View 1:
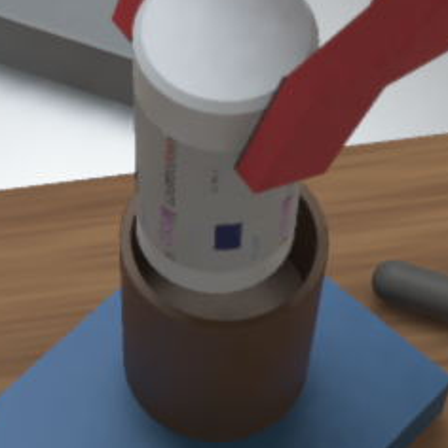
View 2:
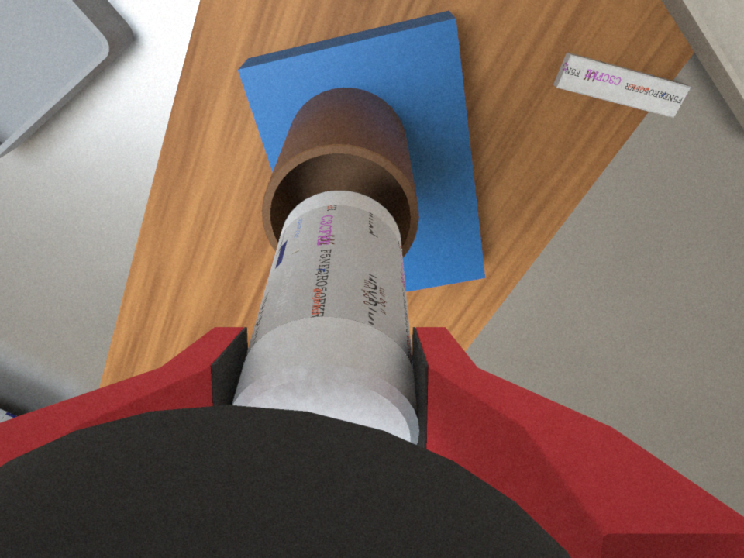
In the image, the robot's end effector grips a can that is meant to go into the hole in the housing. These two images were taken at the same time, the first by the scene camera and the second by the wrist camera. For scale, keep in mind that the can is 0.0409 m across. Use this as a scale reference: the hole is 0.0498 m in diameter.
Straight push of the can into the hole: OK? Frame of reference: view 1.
Yes. It's lined up and straight, so slide it straight in.
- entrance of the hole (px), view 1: x=224, y=237
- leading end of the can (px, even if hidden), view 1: x=215, y=228
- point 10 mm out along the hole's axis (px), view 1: x=225, y=218
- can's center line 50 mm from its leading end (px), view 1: x=221, y=118
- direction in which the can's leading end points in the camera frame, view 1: [-0.02, 0.45, 0.89]
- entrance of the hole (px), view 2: x=340, y=220
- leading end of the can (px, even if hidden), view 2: x=341, y=242
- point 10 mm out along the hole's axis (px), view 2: x=339, y=234
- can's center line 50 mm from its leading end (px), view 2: x=332, y=337
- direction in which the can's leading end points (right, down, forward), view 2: [0.00, -0.56, 0.83]
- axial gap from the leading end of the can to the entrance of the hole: 9.2 mm
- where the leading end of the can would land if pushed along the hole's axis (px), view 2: x=342, y=229
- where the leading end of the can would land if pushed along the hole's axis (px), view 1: x=214, y=245

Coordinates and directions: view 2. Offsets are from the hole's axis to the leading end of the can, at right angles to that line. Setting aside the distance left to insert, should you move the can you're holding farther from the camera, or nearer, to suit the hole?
Nearer

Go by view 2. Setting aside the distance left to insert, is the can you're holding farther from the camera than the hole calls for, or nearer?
Farther
